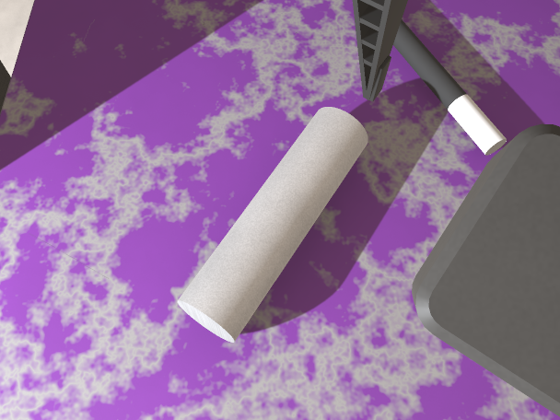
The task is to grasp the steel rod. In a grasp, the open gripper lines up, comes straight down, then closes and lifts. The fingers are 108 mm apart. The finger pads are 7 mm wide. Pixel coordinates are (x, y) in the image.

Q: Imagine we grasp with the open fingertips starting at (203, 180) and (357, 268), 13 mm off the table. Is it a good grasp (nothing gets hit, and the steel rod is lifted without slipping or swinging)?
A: Yes.
